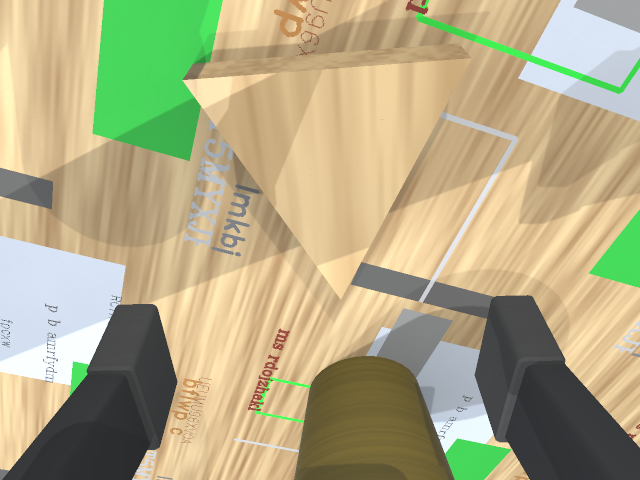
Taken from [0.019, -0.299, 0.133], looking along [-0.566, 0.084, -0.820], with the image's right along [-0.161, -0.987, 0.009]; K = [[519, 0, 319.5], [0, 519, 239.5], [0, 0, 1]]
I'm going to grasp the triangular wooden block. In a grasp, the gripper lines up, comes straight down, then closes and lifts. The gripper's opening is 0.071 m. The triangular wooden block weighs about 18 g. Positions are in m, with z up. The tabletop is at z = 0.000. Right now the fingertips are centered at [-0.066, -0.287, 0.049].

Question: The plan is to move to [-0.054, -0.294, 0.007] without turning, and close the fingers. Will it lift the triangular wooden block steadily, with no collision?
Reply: Yes.
